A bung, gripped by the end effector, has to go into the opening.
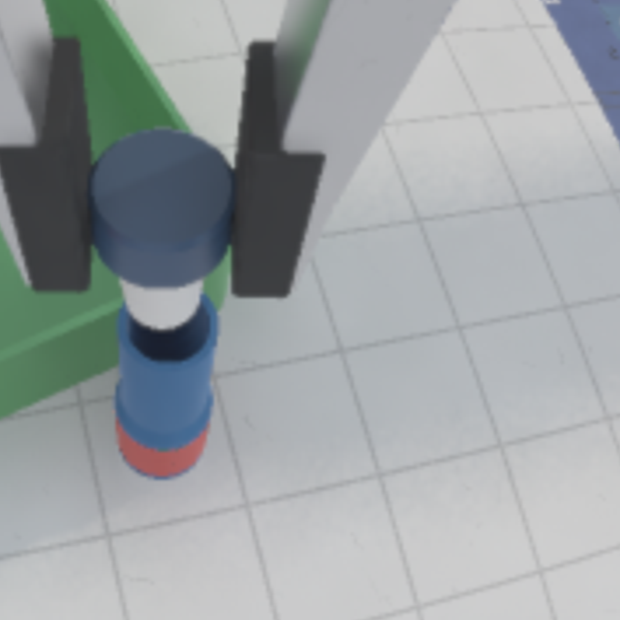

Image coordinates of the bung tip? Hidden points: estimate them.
x=162, y=294

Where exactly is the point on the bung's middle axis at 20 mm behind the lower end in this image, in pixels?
x=162, y=239

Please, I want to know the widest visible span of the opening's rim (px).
84 px

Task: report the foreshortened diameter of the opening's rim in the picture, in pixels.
76 px

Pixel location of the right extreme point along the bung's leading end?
x=199, y=296

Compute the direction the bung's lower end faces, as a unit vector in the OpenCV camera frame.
[-0.02, 0.35, 0.94]

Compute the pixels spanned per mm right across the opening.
5.2

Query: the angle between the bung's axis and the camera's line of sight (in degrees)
27 deg

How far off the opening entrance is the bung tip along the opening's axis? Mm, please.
14 mm

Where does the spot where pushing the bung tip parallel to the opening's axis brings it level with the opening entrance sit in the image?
x=160, y=326

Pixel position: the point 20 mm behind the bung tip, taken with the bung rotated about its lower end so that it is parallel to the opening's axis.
x=164, y=238
